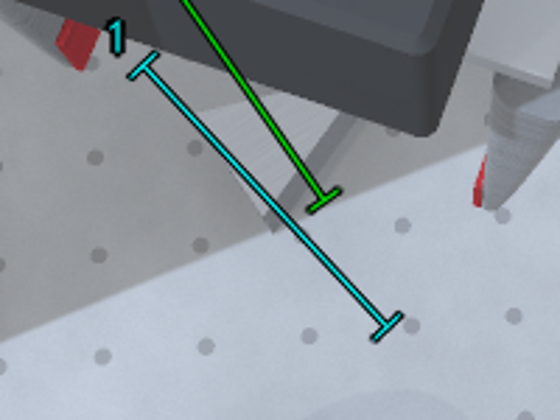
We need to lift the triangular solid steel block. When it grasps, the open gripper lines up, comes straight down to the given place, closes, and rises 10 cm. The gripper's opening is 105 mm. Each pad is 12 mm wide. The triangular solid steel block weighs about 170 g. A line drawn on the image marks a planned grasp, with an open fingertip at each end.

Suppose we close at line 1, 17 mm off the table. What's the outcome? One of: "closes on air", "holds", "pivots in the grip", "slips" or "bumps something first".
holds
